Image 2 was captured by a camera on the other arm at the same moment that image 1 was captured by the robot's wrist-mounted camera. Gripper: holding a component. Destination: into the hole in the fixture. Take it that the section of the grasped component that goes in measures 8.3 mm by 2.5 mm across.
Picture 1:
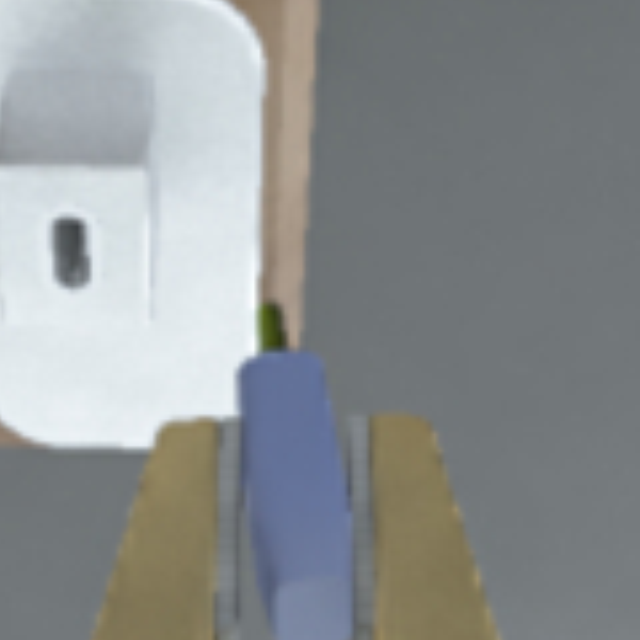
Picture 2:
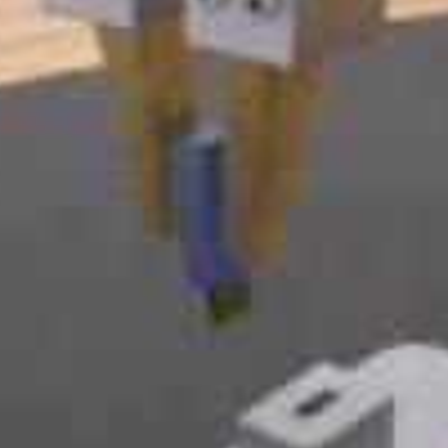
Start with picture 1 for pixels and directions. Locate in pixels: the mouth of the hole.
(70, 252)
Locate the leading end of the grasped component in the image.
(268, 333)
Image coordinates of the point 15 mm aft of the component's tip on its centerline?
(290, 472)
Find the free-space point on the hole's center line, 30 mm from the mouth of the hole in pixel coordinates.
(28, 538)
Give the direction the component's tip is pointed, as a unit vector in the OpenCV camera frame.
[-0.17, -0.60, 0.79]
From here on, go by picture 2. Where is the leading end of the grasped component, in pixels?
(231, 315)
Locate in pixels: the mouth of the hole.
(317, 403)
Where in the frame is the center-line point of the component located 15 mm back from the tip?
(217, 221)
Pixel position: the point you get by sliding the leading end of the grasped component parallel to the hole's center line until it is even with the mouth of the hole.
(233, 359)
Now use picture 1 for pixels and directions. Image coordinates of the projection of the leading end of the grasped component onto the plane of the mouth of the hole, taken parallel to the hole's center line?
(269, 272)
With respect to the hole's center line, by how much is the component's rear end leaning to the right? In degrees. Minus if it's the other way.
+7
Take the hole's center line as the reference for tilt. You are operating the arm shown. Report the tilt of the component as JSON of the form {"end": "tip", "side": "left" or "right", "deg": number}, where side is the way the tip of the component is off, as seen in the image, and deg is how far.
{"end": "tip", "side": "left", "deg": 7}
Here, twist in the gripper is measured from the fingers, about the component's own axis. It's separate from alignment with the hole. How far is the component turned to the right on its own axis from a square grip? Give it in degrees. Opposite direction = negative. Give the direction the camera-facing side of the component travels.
0
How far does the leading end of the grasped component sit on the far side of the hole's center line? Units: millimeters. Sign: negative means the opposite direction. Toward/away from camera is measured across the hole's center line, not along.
+1
